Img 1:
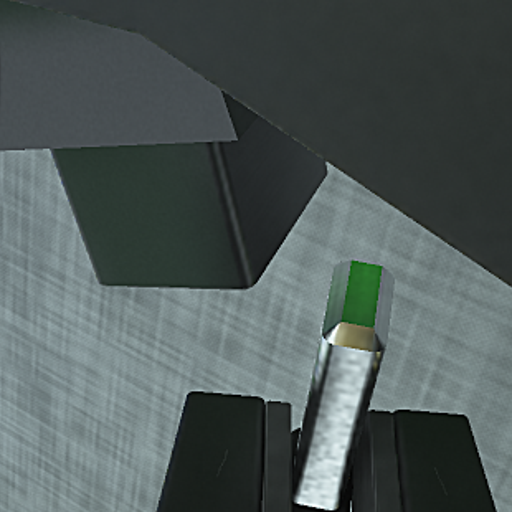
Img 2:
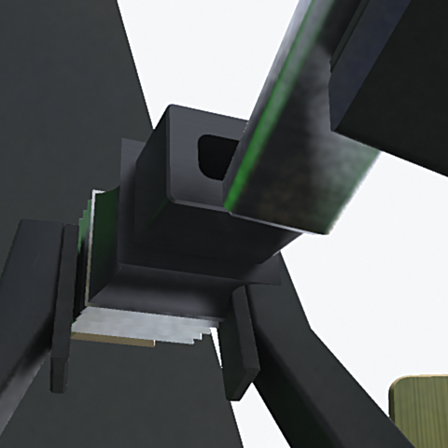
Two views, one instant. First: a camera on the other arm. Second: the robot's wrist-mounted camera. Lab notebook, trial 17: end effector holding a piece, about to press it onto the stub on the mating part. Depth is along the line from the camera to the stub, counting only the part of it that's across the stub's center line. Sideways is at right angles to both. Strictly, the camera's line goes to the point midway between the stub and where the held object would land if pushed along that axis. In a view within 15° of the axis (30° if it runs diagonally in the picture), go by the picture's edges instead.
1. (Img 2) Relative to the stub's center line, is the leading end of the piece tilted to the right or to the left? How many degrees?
Right, 13°

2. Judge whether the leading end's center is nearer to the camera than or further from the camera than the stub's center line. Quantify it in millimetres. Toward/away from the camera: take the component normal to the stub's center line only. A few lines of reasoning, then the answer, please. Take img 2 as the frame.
Img 2: leading end at (242, 162), stub at (270, 216)
Img 1: leading end at (218, 227), stub at (362, 293)
Let g be the gap along the axis, d the offset away from img 2's camera, and s the offset to the right in img 2
s ≈ -4.9 mm
In img 2 it looks -4.1 mm out along the axis: 0.81 g - 0.58 d - 0.03 s = -4.1
In img 1 it looks -12.4 mm across the axis (right is positive): -0.93 d + 0.37 s = -12.4
Solving: g = 2.9 mm, d = 11.4 mm
Answer: Further, 11.4 mm

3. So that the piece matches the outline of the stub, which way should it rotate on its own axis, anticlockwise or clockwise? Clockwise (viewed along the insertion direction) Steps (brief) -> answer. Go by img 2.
Across its leading end, its midline runs from (167, 147) to (312, 176)
Matched to the stub, that would run from (168, 135) to (313, 188)
So it's rolled about 10° clockwise
Answer: Anticlockwise

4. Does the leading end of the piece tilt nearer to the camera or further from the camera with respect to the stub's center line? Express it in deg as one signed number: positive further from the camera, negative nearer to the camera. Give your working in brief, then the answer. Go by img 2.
Leading end at (242, 162)
50 mm back along its center line: (123, 295)
If it were straight, that would be at (144, 386)
The difference has a component of 59.5 px further from the camera
At about 4.43 px/mm, that's 59.5 / 4.43 = 13.4 mm
Its rear end leans asin(13.4 / 50) = 16° that way, so its leading end points nearer to the camera
Answer: -16
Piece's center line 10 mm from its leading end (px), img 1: (187, 108)
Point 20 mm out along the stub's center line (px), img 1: (417, 67)
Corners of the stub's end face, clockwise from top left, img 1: (351, 259), (383, 265), (374, 328), (340, 322)
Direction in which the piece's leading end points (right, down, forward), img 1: [0.20, 0.78, 0.59]
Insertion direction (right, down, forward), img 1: [-0.10, 0.66, 0.74]
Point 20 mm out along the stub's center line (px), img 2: (206, 338)
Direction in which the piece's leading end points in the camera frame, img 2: [0.28, -0.44, -0.85]
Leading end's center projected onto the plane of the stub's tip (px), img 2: (251, 141)
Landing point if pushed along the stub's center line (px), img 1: (216, 255)
